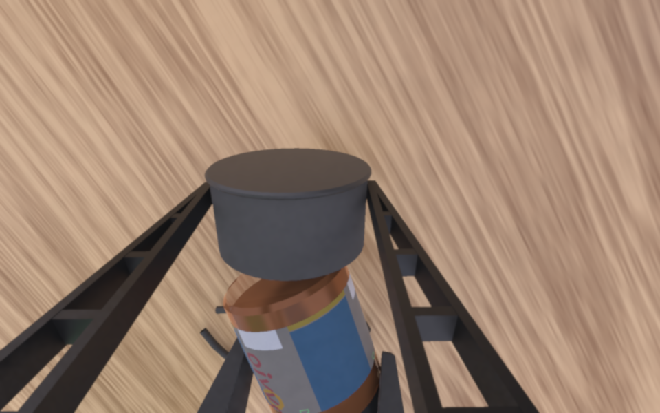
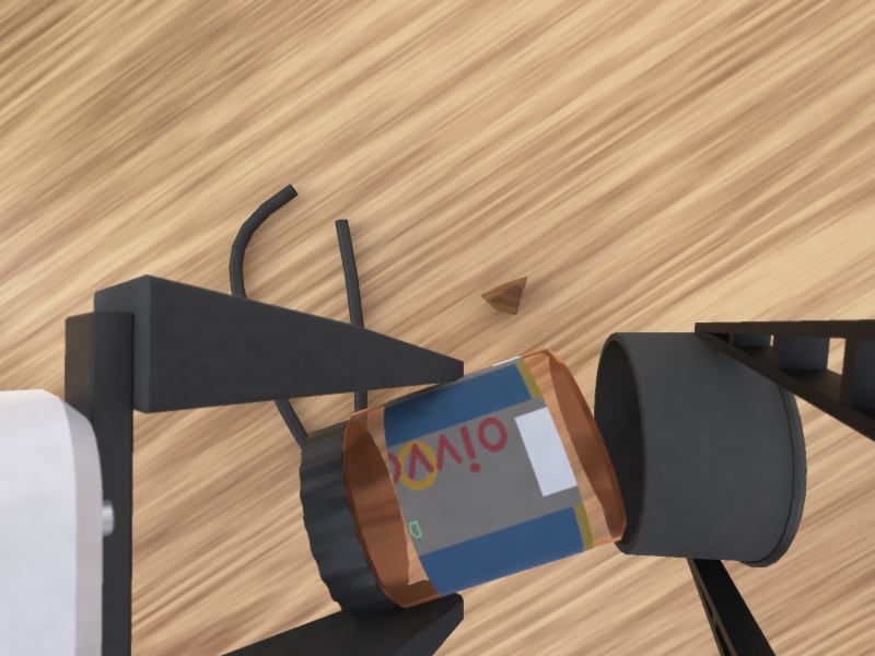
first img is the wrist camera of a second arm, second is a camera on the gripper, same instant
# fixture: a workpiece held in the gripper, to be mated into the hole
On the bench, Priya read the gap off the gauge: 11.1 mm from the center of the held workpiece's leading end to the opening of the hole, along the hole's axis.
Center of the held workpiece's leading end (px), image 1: [282, 271]
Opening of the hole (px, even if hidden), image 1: [293, 239]
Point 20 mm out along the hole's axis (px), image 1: [294, 275]
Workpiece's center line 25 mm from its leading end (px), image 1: [301, 318]
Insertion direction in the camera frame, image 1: [0.01, -0.92, -0.38]
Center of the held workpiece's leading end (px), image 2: [583, 437]
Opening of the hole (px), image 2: [614, 438]
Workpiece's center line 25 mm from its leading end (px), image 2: [501, 464]
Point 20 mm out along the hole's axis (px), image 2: [548, 436]
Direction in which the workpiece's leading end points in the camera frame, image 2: [0.94, -0.33, -0.06]
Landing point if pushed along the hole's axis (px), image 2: [622, 438]
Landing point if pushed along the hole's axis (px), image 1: [281, 250]
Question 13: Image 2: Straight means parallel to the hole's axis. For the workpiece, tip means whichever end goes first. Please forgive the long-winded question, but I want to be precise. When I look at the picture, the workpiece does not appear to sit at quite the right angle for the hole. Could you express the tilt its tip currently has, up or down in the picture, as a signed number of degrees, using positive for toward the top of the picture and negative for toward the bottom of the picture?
+20°
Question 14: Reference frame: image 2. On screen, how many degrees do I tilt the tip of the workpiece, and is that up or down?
20°, down
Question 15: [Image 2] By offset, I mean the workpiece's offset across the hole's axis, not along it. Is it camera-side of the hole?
Yes.
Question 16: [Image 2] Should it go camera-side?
No.
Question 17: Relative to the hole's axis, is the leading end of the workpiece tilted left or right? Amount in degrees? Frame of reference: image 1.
Left, 17 degrees
